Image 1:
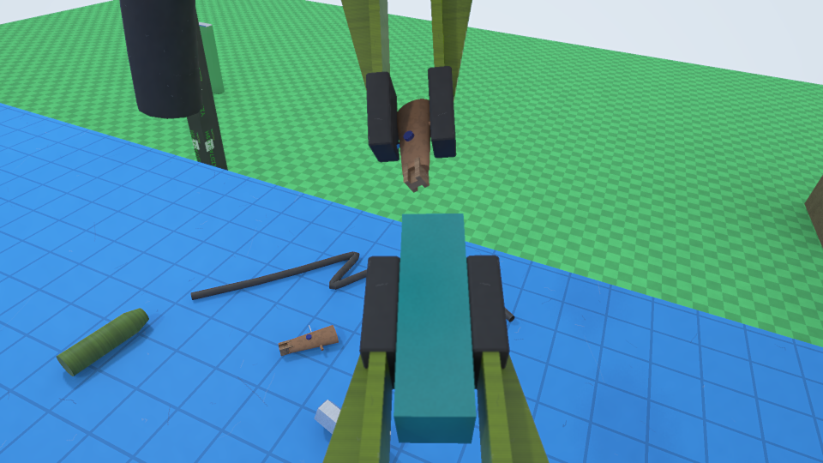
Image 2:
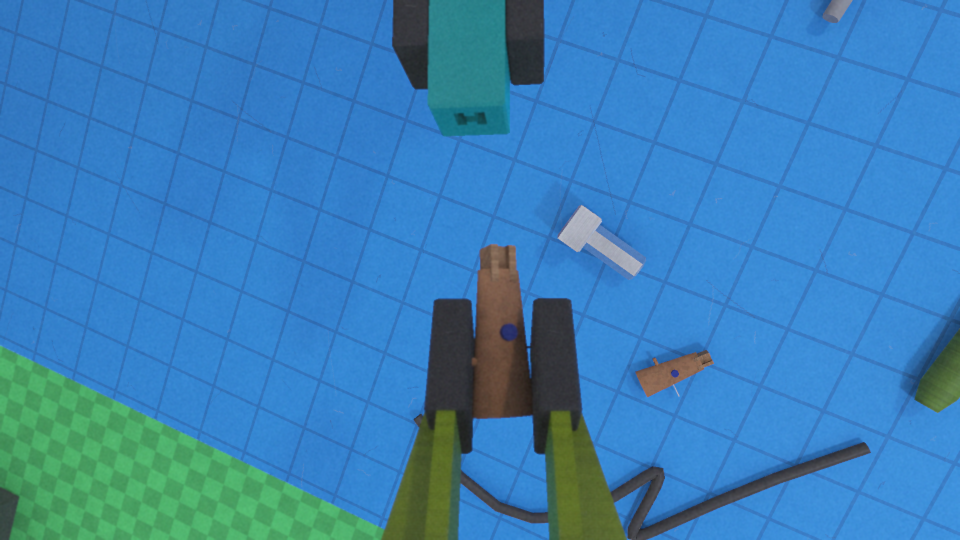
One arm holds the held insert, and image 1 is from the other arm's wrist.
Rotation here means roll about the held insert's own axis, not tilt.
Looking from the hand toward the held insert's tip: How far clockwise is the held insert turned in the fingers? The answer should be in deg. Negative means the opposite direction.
26
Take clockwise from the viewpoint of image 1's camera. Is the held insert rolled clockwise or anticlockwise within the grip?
Anticlockwise
